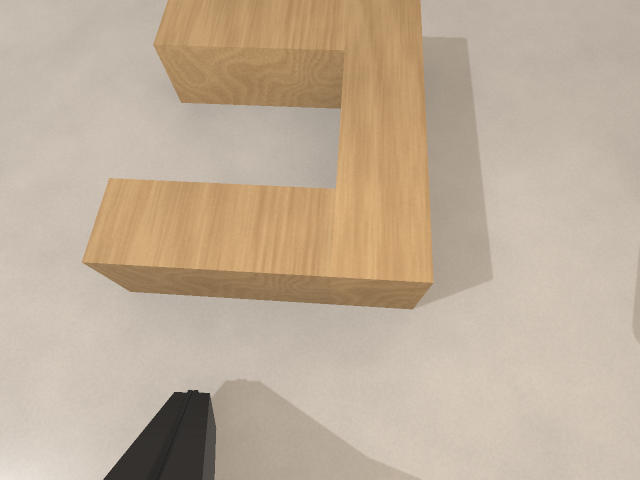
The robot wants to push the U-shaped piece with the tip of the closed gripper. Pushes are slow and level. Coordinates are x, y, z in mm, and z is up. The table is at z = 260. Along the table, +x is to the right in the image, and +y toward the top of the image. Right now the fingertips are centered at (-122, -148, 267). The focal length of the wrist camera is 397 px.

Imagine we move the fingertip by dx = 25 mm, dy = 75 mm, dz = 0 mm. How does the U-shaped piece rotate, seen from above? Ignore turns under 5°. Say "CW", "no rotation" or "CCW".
no rotation

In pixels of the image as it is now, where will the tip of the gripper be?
(296, 171)

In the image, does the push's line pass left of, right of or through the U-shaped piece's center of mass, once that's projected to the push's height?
Through it

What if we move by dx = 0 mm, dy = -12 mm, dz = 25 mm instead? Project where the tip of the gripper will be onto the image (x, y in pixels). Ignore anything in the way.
(152, 470)
